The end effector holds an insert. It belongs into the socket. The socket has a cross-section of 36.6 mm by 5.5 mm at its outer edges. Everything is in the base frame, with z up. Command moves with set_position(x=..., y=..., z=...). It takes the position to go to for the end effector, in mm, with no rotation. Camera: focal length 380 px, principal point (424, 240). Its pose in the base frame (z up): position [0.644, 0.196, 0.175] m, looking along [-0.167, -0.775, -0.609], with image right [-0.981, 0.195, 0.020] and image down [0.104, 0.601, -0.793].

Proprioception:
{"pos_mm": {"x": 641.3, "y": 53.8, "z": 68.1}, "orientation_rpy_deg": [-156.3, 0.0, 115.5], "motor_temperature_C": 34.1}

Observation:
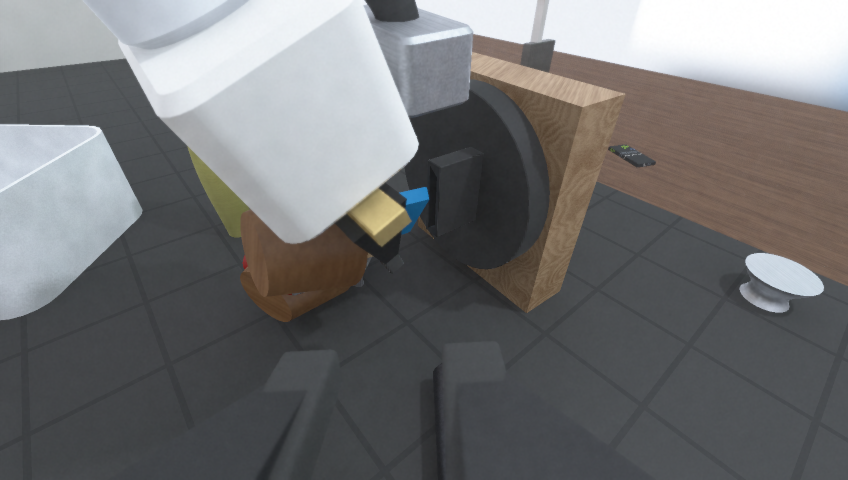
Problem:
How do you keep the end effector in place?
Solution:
set_position(x=641.3, y=53.8, z=68.1)

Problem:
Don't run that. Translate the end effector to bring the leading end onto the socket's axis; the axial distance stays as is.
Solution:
set_position(x=640.4, y=55.8, z=73.5)
